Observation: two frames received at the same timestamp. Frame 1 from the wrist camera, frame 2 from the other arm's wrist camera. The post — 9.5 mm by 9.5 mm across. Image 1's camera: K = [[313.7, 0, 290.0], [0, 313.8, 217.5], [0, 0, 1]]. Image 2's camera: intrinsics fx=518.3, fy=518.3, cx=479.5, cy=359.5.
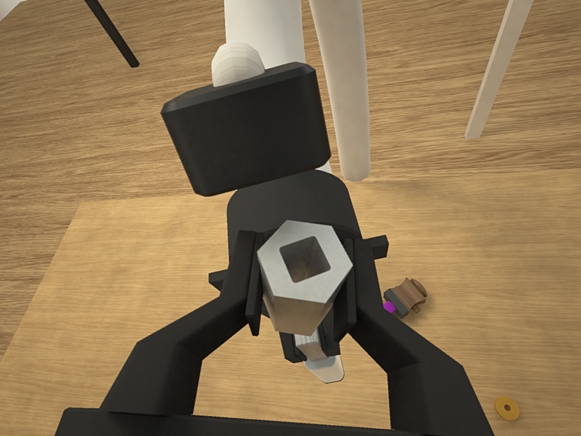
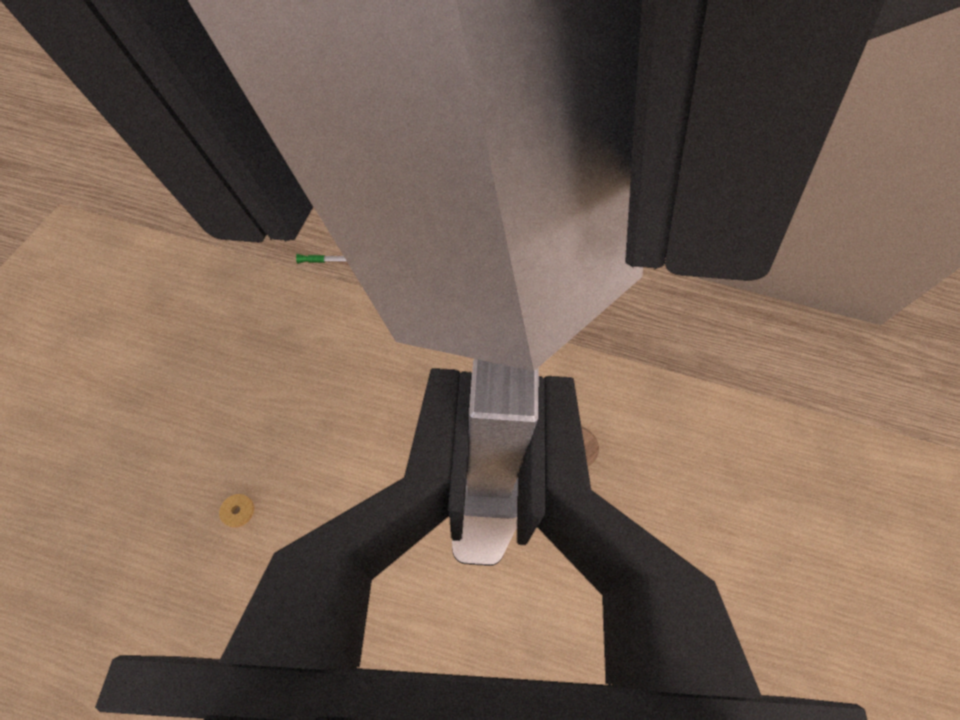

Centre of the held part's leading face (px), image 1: (296, 303)
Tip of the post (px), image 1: (305, 332)
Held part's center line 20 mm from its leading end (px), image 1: (300, 282)
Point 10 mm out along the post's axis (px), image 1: (301, 327)
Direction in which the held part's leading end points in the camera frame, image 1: [-0.03, 0.53, 0.85]
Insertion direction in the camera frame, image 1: [0.19, 0.52, 0.83]
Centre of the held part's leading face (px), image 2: (502, 259)
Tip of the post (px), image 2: (505, 386)
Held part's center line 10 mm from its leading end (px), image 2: (480, 163)
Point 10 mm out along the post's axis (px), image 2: (511, 352)
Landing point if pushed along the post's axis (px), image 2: (487, 403)
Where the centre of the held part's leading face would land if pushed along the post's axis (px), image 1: (309, 325)
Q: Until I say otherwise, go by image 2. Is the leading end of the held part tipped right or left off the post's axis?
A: Right
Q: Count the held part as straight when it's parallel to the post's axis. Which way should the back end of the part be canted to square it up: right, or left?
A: It should be canted right.
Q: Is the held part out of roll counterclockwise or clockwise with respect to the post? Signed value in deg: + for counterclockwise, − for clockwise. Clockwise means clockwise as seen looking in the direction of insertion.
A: 13.9
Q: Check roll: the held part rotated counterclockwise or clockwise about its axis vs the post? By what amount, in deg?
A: 13.9° counterclockwise
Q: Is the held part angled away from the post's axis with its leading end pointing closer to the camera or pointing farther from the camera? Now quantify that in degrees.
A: 1.1° closer
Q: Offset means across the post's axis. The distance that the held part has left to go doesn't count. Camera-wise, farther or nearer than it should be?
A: Nearer
